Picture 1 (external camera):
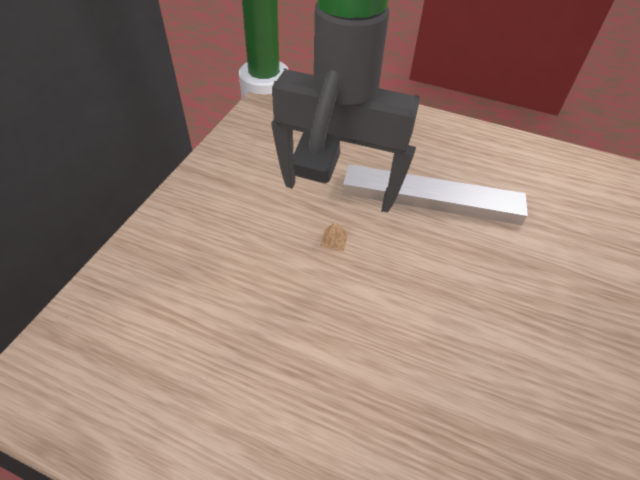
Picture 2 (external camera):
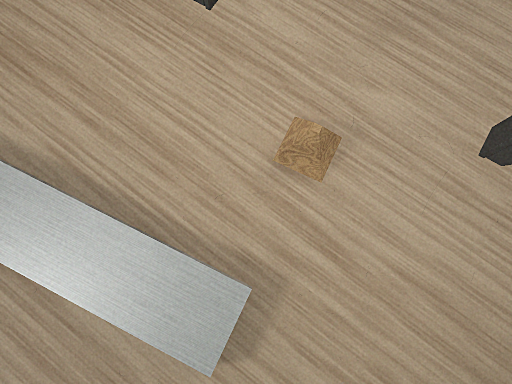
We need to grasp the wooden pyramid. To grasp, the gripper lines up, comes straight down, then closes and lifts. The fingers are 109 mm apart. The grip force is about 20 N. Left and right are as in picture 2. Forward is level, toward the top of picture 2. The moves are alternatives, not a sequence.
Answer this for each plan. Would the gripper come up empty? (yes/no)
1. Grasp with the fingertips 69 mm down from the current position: no
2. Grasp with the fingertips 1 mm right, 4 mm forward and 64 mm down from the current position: no
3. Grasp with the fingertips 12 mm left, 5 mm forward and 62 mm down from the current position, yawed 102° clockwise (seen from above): yes
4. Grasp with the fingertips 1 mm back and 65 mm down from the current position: no
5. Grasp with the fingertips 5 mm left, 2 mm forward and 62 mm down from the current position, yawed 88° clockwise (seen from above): no
